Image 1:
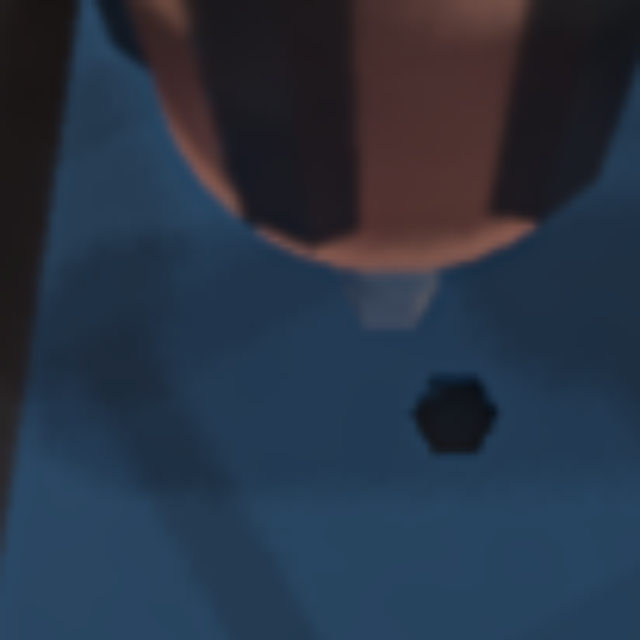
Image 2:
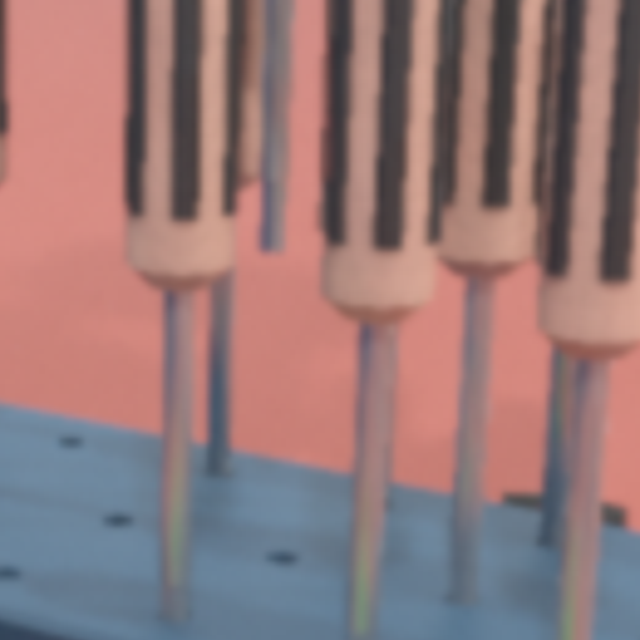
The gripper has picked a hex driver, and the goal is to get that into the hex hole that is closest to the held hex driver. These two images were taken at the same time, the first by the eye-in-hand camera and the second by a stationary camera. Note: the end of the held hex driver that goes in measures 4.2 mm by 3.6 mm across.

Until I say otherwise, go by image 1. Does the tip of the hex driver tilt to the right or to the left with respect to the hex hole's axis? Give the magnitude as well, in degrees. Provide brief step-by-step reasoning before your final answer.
Tip at (388, 287)
50 mm back along its center line: (391, 58)
If it were straight, that would be at (391, 58)
The difference has a component of 0.0 px to the left
At about 33.57 px/mm, that's 0.0 / 33.57 = 0.0 mm
Its top leans asin(0.0 / 50) = 0° that way
Answer: 0°

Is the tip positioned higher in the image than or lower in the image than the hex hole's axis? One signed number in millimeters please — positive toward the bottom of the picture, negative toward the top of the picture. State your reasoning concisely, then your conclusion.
Tip at (388, 287), hex hole at (454, 414)
Gap along the axis ≈ 44.4 mm
Pushed straight in, it lands at (387, 395)
Its miss has a component of 19.4 px toward the top of the picture
Scale that way ≈ 17.89 px/mm
Offset = 19.4 / 17.89 = 1.1 mm
Answer: -1.1
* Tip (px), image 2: (272, 251)
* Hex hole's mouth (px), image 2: (282, 557)
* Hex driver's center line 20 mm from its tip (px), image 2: (276, 107)
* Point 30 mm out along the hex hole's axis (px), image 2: (288, 357)
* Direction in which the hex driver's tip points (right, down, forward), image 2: [0.01, 0.94, 0.34]
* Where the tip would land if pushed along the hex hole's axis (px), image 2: (264, 550)
